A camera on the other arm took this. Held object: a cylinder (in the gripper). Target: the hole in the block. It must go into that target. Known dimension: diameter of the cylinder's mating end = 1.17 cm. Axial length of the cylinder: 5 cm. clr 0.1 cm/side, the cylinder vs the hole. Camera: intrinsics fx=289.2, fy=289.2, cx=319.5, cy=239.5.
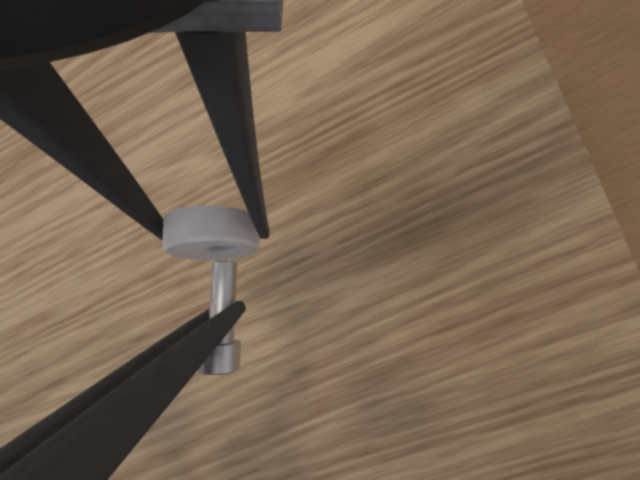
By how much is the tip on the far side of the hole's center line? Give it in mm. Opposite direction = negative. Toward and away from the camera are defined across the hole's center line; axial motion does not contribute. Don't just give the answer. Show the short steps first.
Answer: Tip at [225, 261], hole at [222, 249]
Gap along the axis ≈ 6.5 mm
Pushed straight in, it lands at [225, 248]
Its miss has a component of 0.9 px nearer to the camera
Scale that way ≈ 0.47 px/mm
Offset = 0.9 / 0.47 = 1.9 mm
So: -1.9

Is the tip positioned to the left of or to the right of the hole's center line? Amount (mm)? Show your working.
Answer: Tip at [225, 261], hole at [222, 249]
Gap along the axis ≈ 6.5 mm
Pushed straight in, it lands at [225, 248]
Its miss has a component of 2.5 px to the right
Scale that way ≈ 2.13 px/mm
Offset = 2.5 / 2.13 = 1.2 mm
So: Right, 1.2 mm

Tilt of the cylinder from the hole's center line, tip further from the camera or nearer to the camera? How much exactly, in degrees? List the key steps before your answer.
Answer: If it were straight, the cylinder would be seen about 79° from end-on
It's seen about 84° from end-on
Its back end leans 84 - 79 = 5° further from the camera, so its tip points nearer to the camera
So: Nearer, 5°

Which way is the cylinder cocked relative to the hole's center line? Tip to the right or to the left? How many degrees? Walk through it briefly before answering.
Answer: Tip at [225, 261]
30 mm back along its center line: [221, 325]
If it were straight, that would be at [225, 325]
The difference has a component of 4.1 px to the left
At about 2.28 px/mm, that's 4.1 / 2.28 = 1.8 mm
Its back end leans asin(1.8 / 30) = 3° that way, so its tip points to the right
So: Right, 3°
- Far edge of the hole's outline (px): [222, 252]
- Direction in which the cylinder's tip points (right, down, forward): [-0.01, -0.98, 0.19]
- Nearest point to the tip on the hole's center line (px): [222, 262]
